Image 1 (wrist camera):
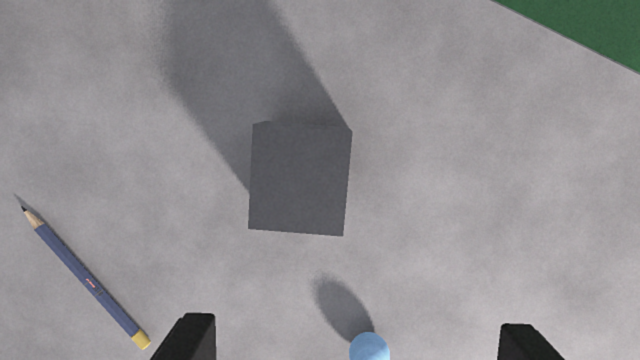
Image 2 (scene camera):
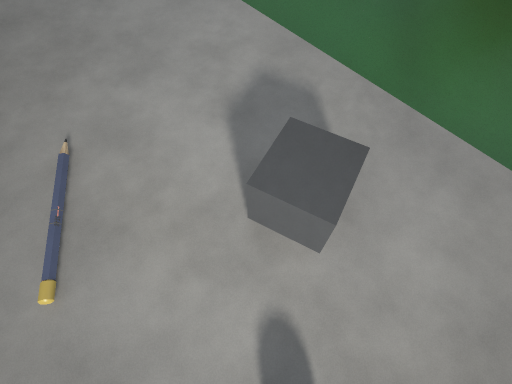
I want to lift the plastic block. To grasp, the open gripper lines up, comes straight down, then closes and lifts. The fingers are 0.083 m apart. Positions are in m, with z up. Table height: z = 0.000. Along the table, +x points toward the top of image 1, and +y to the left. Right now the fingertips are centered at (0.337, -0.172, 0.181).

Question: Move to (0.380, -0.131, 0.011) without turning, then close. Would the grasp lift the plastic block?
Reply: No

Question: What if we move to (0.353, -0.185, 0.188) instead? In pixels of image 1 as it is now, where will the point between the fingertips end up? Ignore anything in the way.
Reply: (407, 319)

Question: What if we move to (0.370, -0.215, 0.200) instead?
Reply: (549, 280)
